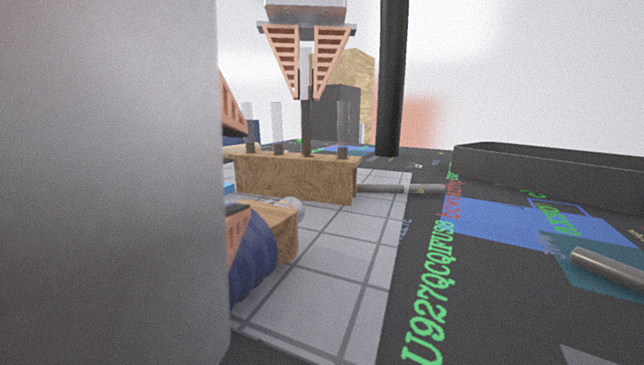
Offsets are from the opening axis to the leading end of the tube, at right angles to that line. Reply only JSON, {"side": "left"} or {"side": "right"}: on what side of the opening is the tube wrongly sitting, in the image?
{"side": "left"}

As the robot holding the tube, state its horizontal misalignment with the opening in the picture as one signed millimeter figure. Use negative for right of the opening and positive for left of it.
+3.1 mm

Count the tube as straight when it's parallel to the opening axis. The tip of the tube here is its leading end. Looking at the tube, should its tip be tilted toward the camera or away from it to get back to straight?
toward

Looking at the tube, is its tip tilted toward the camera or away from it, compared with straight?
away

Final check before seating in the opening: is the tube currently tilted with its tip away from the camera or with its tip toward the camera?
It is tilted with its tip 13° away from the camera.
